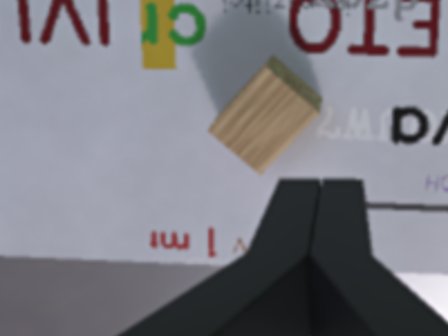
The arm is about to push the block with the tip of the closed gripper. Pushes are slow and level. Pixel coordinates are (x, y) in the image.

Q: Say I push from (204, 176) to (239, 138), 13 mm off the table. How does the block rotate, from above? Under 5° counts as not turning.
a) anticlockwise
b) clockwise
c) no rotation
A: c
